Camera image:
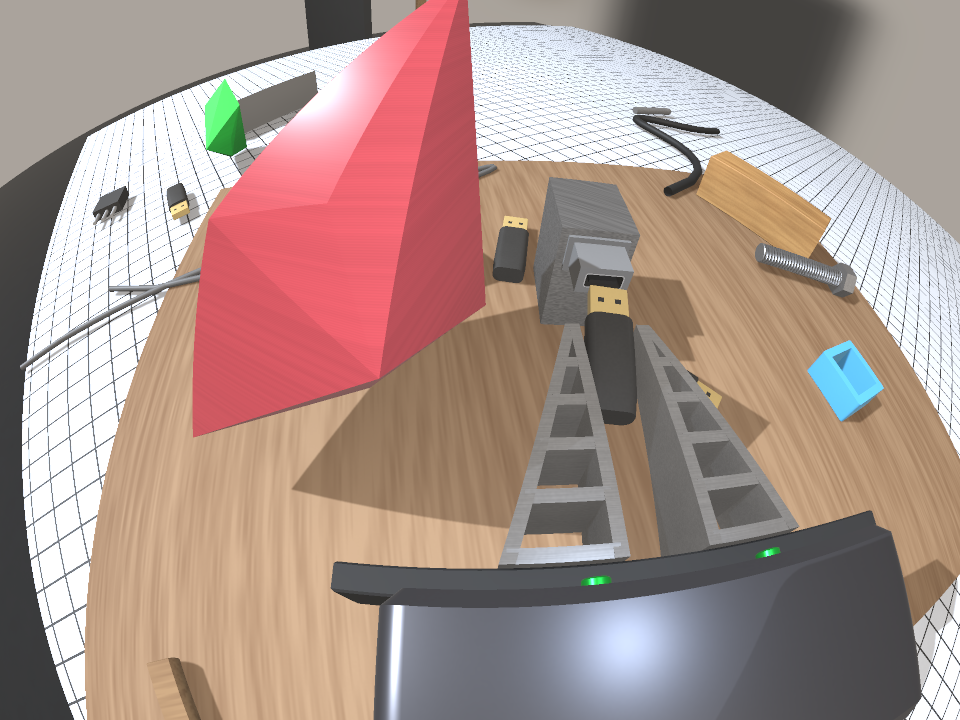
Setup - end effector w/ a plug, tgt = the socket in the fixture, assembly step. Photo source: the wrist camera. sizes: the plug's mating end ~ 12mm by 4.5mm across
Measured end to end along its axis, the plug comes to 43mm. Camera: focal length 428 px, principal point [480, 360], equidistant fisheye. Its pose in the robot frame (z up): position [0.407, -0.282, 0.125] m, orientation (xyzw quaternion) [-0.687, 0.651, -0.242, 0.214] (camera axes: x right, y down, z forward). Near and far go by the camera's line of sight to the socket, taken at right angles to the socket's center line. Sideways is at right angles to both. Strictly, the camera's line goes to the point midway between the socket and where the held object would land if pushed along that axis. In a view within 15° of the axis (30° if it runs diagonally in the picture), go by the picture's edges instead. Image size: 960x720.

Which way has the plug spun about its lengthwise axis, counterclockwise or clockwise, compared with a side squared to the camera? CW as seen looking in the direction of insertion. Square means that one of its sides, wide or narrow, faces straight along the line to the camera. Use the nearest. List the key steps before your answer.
Across its leading end, its midline runs from [588, 289] to [625, 294]
Square to the camera, that would run from [588, 292] to [626, 291]
So it's rolled about 15° clockwise
Answer: clockwise
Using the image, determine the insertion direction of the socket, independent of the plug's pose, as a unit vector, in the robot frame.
[1.00, 0.03, 0.00]
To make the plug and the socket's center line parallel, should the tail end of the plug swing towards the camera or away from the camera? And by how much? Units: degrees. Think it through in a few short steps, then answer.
If it were straight, the plug would be seen about 46° from end-on
It's seen about 47° from end-on
Its tail end leans 47 - 46 = 1° away from the camera, so its leading end points towards the camera
Answer: towards, 1 degree
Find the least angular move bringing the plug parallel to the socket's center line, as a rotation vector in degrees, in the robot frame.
[0, 5, 8]
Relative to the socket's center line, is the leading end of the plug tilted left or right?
right
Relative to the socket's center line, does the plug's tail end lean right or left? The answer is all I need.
left
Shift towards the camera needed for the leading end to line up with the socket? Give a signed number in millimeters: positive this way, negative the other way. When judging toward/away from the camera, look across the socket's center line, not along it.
-1.1
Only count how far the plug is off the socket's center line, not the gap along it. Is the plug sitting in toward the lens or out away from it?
in
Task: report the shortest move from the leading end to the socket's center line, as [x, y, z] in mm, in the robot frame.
[0.0, -0.4, -1.0]
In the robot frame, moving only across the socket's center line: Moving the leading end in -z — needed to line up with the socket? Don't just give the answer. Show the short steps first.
Move right ≈ -0.1 mm, along [0.03, -0.89, 0.45]
Move away from the camera ≈ 1.1 mm, along [0.02, -0.45, -0.89]
z: -0.1 × 0.45 + 1.1 × -0.89 = -1.0 mm
Answer: yes
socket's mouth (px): [603, 281]
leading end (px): [607, 291]
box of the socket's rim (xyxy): [583, 274, 624, 288]
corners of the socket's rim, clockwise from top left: [587, 274], [624, 277], [619, 288], [583, 286]
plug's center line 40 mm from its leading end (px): [609, 405]
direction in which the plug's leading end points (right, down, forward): [0.15, -0.83, 0.53]
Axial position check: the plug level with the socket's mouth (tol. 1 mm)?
no
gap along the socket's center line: 5.9 mm
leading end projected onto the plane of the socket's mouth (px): [603, 279]
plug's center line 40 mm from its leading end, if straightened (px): [635, 400]
